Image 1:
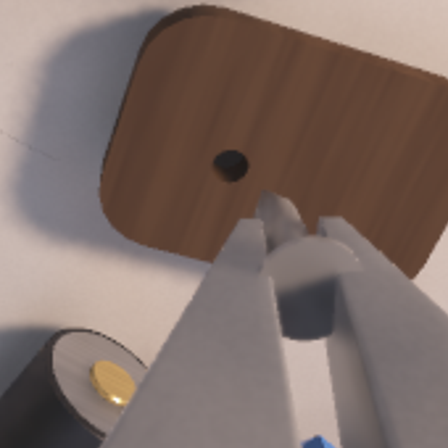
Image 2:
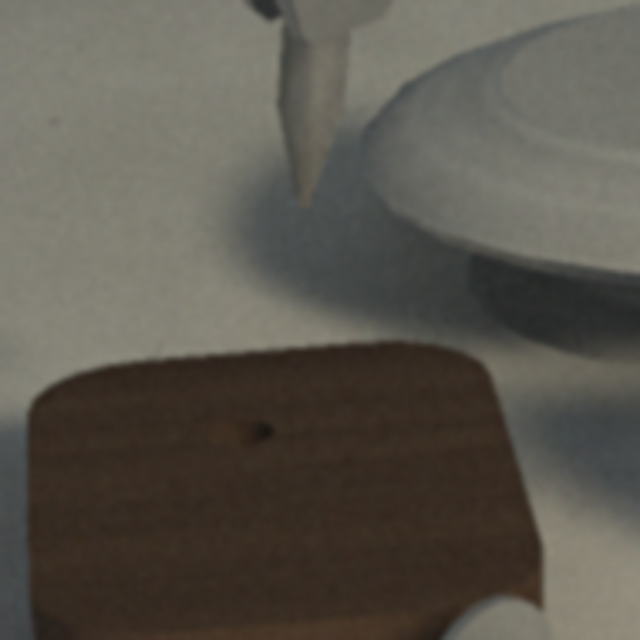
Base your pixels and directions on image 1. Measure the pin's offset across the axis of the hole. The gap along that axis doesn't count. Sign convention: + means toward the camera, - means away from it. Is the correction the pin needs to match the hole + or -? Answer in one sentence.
The correction is -.

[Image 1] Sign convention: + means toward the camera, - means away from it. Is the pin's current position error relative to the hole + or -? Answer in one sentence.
The error is +.

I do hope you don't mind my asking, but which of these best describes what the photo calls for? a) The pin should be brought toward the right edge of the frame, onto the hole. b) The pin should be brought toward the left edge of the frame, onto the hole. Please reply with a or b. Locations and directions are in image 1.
b

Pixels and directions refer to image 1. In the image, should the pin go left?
Yes

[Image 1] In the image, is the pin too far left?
No

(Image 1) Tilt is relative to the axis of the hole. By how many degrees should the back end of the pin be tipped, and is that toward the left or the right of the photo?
4°, toward the left.

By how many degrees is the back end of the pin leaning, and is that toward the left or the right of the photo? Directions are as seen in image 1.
4°, toward the right.

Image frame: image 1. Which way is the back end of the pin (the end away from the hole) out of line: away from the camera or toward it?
Toward it
